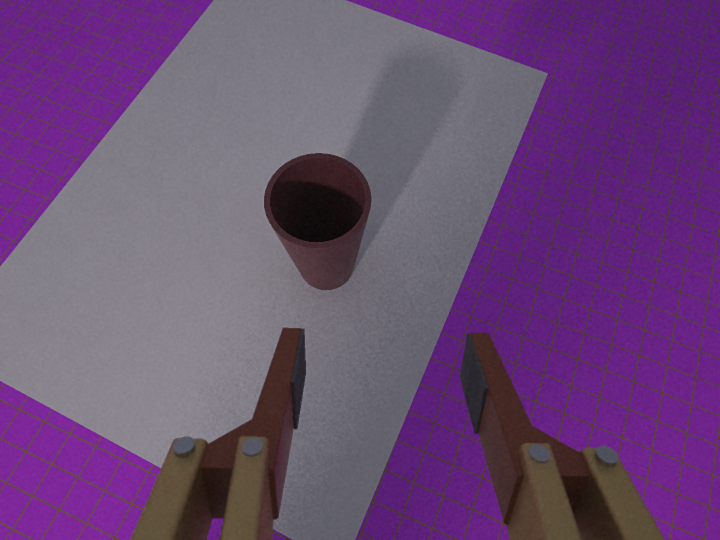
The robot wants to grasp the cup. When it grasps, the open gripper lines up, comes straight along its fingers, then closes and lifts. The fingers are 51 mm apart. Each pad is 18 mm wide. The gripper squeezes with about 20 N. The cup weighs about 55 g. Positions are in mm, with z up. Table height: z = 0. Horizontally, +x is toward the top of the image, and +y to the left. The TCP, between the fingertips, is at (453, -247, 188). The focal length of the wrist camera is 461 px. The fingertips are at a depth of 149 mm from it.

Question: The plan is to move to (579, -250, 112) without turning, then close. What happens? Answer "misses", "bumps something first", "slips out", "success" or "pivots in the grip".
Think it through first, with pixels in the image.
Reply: Open fingertips: (333, 155) and (422, 157)
Their height above the table: 112 mm
Way in: clear.
Between the pads: nothing. They close 2 mm to the side of it.
Answer: misses

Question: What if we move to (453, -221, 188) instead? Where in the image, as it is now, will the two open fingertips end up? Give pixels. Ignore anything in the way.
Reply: (223, 350) and (382, 354)

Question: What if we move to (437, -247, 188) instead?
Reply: (303, 403) and (467, 407)

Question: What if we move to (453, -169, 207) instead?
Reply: (22, 337) and (204, 341)

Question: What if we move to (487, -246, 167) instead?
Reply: (312, 275) and (442, 278)

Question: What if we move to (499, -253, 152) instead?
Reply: (332, 260) and (450, 263)

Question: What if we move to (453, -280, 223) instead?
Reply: (424, 326) and (624, 331)

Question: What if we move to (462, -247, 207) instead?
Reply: (300, 310) and (475, 315)

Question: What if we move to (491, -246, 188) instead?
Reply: (306, 243) and (451, 247)
